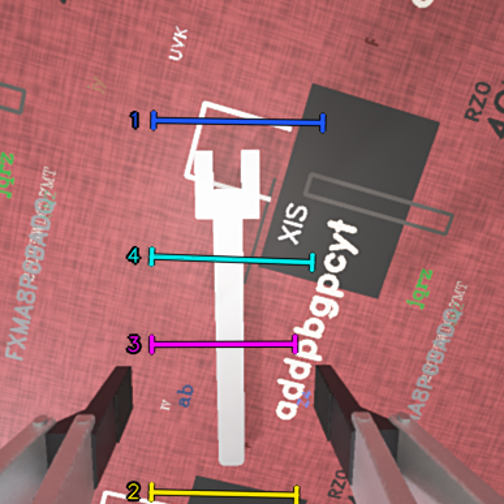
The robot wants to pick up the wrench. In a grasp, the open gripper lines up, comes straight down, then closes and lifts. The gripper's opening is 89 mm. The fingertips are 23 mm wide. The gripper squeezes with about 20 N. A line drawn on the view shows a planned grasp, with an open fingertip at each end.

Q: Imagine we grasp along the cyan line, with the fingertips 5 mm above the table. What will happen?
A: It's held firmly, and lifts cleanly.
